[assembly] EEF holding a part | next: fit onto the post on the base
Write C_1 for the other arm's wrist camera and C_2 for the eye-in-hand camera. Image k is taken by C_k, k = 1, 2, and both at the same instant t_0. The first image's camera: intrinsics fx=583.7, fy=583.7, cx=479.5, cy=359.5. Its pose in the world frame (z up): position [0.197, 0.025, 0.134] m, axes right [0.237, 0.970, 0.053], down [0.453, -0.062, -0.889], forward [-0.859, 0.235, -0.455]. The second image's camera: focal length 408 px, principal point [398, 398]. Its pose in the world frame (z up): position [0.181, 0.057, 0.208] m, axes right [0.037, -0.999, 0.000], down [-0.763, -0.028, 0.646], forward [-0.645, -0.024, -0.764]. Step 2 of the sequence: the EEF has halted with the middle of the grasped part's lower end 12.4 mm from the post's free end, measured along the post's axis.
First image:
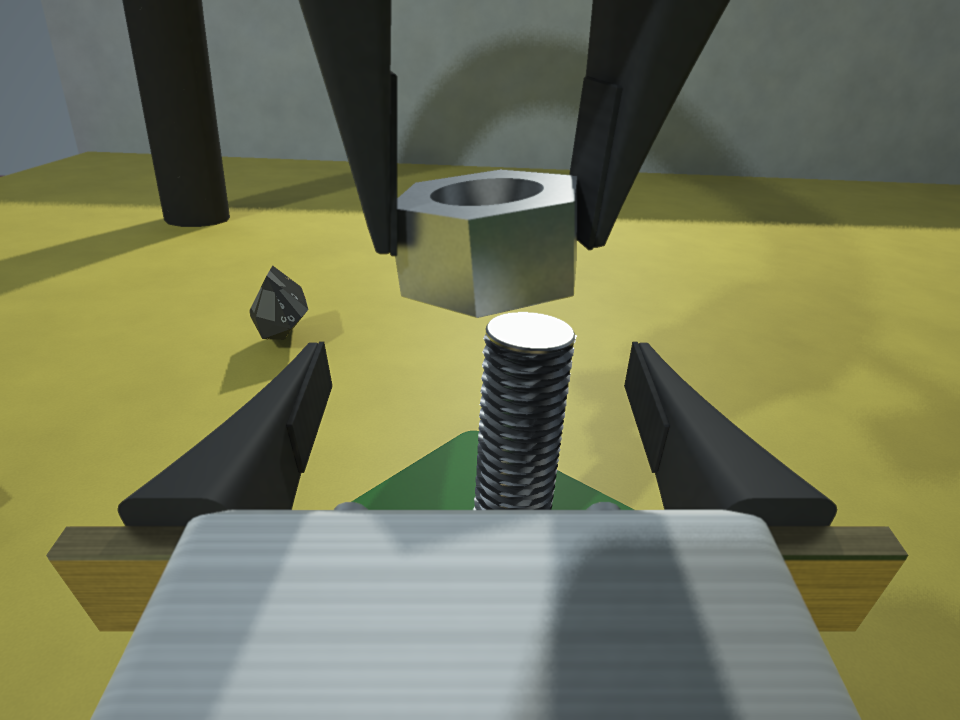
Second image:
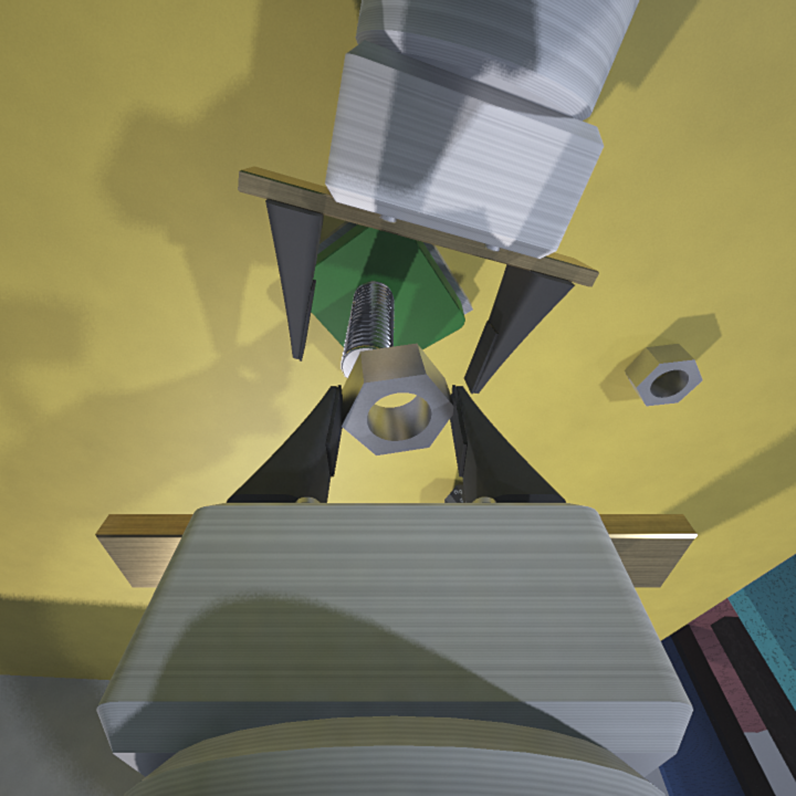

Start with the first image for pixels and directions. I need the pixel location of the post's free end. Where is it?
[530, 329]

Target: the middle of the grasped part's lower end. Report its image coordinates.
[492, 278]

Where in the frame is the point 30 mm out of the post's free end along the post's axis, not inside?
[545, 184]

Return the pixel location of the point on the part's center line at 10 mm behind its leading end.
[489, 228]

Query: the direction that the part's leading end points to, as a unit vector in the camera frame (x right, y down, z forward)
[0.08, 0.87, 0.48]

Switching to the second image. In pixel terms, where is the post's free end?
[367, 368]

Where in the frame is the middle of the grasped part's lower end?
[392, 385]

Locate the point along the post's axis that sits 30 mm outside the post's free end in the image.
[361, 424]

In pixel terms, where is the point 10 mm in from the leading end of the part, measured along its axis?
[396, 403]

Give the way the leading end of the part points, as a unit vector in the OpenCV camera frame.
[-0.13, -0.64, 0.75]

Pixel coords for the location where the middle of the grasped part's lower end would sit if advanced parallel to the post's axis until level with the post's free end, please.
[393, 364]

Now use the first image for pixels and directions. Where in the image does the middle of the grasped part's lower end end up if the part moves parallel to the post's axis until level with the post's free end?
[489, 335]

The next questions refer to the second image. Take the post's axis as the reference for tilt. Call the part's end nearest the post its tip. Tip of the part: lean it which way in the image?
Right

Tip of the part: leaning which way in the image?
Left

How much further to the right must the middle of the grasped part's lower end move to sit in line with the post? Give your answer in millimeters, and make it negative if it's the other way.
-9.7

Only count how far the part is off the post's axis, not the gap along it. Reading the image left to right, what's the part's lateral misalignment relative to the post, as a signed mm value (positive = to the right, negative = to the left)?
+9.7 mm

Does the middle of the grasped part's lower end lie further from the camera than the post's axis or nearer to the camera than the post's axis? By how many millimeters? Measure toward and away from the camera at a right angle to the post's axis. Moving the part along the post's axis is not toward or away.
2.6 mm nearer

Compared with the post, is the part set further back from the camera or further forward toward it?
Further forward

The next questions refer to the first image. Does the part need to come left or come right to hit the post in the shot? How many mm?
Right, 8.5 mm

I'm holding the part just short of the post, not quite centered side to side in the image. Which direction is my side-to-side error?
Leftward.
